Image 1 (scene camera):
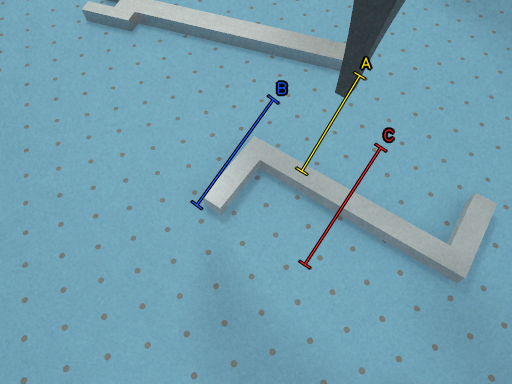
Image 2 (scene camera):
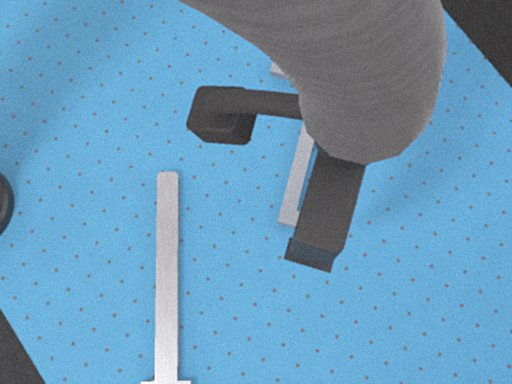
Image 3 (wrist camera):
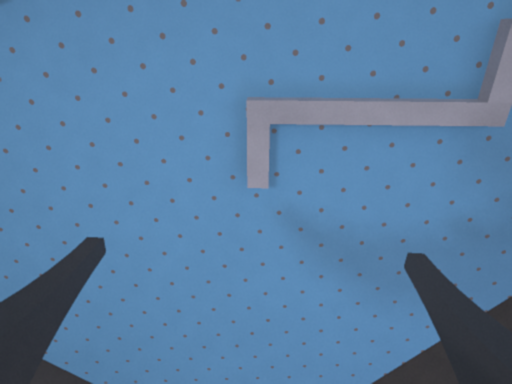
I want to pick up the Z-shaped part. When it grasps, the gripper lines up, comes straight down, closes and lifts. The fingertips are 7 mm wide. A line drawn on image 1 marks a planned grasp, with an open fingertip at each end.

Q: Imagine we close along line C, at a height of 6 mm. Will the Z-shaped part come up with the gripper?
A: Yes.
